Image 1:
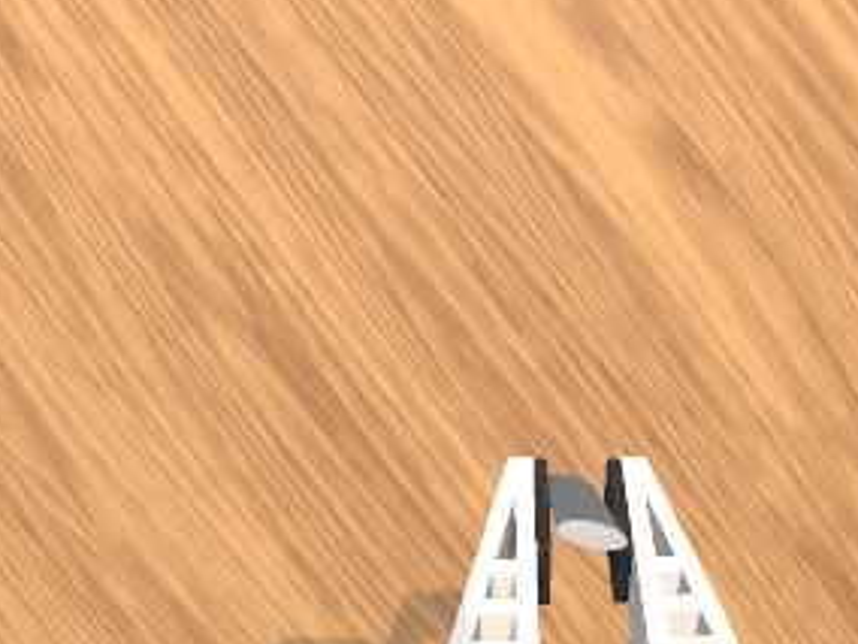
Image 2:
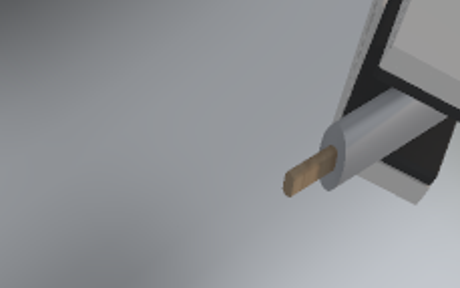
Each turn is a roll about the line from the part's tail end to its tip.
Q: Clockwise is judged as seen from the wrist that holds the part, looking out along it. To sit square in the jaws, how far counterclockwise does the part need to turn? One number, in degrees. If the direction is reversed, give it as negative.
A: 14.8
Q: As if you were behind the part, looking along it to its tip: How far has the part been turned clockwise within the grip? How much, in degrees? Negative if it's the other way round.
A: 14.8
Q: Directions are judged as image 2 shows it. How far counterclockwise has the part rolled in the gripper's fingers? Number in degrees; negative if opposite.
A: 14.8
